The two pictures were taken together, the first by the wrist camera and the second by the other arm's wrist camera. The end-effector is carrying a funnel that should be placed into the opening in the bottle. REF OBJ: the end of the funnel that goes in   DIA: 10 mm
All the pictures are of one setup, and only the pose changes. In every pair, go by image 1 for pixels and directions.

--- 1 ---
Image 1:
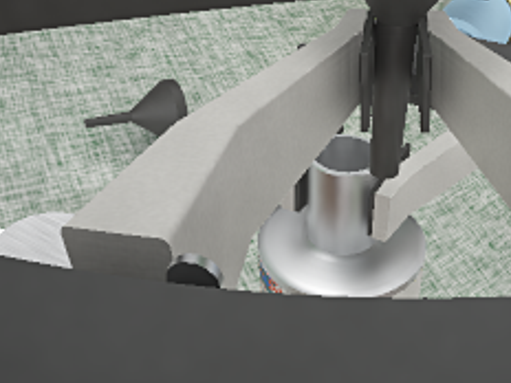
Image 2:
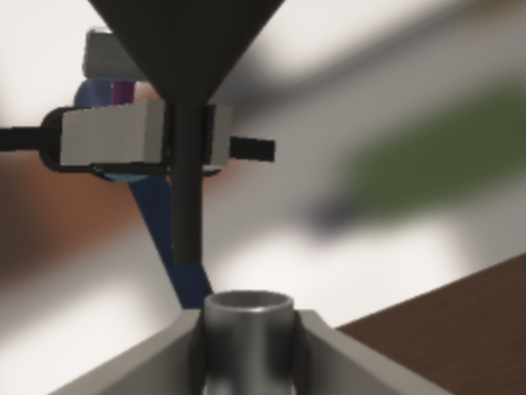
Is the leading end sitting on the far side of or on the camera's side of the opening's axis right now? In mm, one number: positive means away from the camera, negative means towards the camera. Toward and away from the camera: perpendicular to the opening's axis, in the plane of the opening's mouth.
-19
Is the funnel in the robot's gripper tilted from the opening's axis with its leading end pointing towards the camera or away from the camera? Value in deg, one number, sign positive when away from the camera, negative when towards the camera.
0
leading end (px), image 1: (384,170)
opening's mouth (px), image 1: (345,153)

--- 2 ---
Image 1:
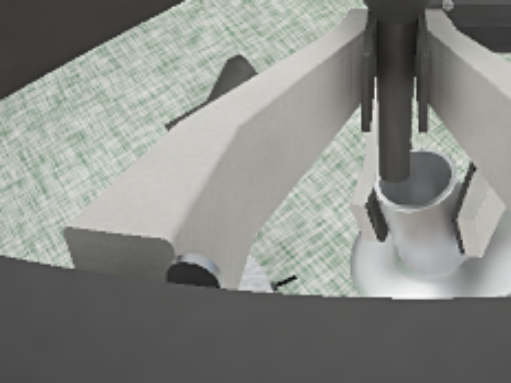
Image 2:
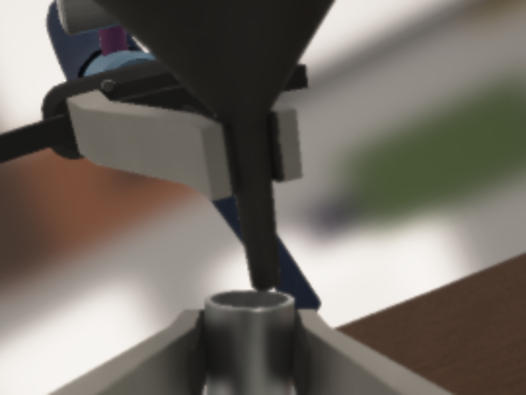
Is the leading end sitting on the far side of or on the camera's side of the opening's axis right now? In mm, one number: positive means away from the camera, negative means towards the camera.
0
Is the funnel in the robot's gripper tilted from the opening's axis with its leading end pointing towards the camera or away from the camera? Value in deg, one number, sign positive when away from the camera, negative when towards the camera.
-13
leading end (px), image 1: (394,174)
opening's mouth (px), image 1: (415,177)

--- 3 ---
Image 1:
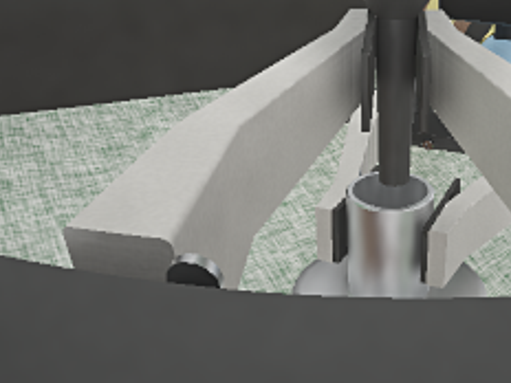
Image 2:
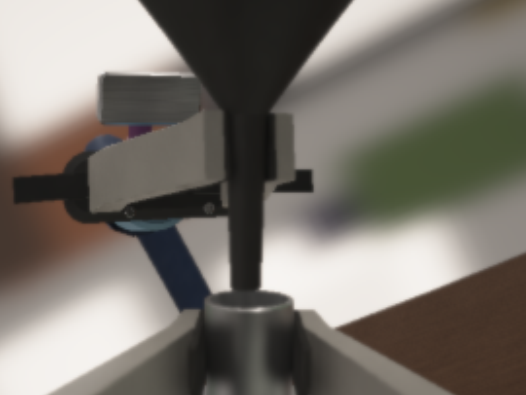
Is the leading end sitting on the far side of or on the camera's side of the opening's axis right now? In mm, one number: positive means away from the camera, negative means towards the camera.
0
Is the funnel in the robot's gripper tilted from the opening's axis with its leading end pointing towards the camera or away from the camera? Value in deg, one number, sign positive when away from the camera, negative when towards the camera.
0
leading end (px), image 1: (394,179)
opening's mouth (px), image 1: (390,189)

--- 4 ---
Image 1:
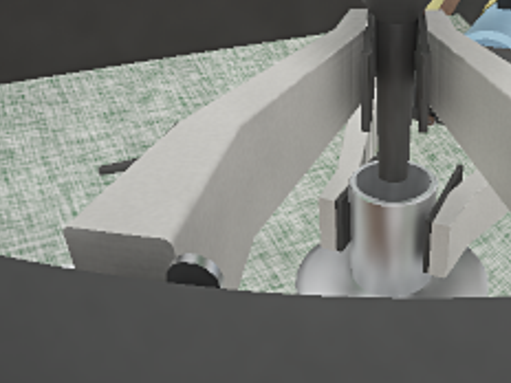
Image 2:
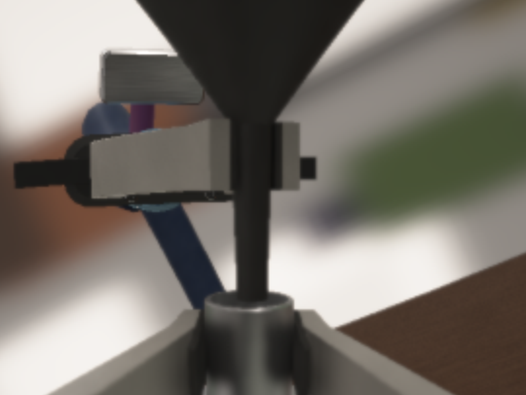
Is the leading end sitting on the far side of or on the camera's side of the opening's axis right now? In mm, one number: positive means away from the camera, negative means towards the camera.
2
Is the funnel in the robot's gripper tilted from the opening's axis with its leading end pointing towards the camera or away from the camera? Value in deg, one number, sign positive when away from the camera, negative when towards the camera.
0
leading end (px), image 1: (393,174)
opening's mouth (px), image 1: (393,180)

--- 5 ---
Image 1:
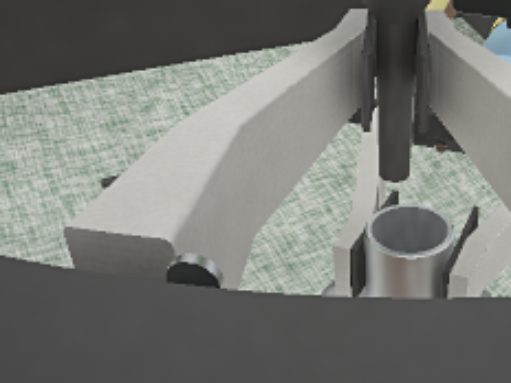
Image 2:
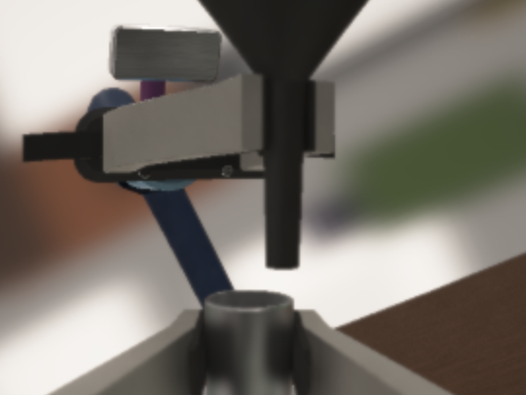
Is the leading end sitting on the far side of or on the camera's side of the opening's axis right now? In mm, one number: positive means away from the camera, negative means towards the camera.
11
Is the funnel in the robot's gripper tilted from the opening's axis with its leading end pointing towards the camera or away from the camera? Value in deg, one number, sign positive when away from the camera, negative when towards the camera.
0
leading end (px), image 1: (394,174)
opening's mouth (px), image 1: (409,228)

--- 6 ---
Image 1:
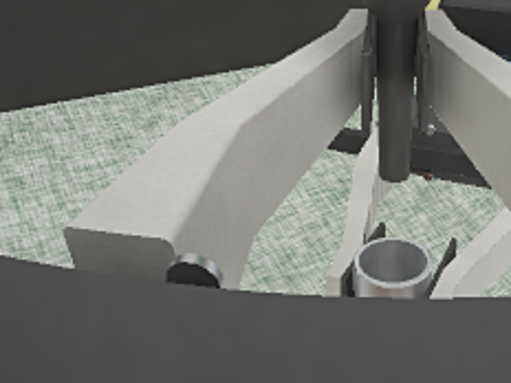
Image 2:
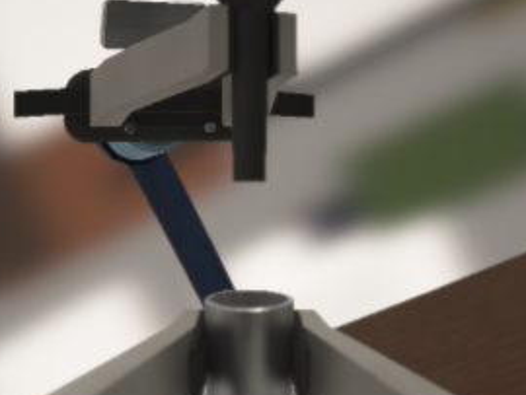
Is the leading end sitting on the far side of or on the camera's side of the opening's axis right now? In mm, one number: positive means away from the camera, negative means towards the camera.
0
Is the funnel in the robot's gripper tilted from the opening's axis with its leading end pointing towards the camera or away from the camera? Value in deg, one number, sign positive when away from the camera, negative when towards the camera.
0
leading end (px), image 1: (394,174)
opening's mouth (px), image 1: (392,260)
